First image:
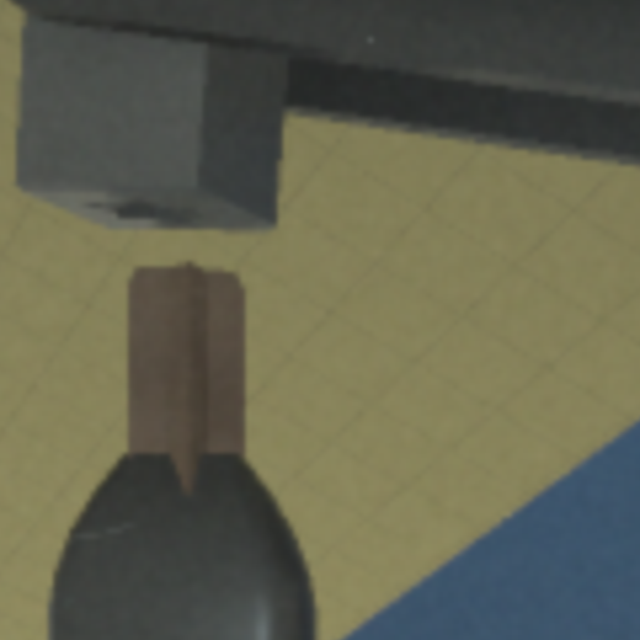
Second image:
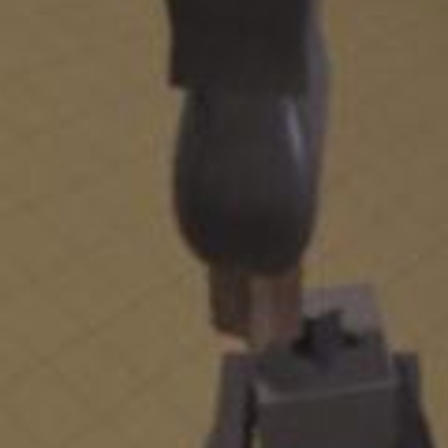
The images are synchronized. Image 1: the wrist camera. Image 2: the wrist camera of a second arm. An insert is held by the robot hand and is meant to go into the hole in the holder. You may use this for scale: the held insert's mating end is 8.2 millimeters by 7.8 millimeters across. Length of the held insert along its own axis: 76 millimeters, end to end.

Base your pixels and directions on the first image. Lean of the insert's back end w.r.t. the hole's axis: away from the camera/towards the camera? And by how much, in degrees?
Towards, 4.0°
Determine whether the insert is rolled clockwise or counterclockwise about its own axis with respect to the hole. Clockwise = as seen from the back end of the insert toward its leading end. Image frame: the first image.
Clockwise
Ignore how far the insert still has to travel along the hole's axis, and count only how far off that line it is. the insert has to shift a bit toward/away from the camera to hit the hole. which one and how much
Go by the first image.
toward, 4.8 mm
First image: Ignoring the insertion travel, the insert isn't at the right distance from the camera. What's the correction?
Bring it closer to the camera.
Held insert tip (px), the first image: (184, 273)
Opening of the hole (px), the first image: (148, 212)
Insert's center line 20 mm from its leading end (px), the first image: (184, 564)
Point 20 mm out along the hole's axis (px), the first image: (128, 517)
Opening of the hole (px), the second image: (318, 337)
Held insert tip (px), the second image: (258, 326)
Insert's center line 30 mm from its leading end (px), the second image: (252, 84)
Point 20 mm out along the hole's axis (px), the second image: (312, 178)
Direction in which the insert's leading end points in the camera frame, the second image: [-0.05, 0.58, 0.81]
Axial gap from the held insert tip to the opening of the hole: 3.0 mm
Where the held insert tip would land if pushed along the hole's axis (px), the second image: (260, 347)
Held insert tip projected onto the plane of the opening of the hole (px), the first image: (187, 228)
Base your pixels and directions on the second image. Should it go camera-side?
No.
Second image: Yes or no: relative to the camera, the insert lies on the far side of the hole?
No
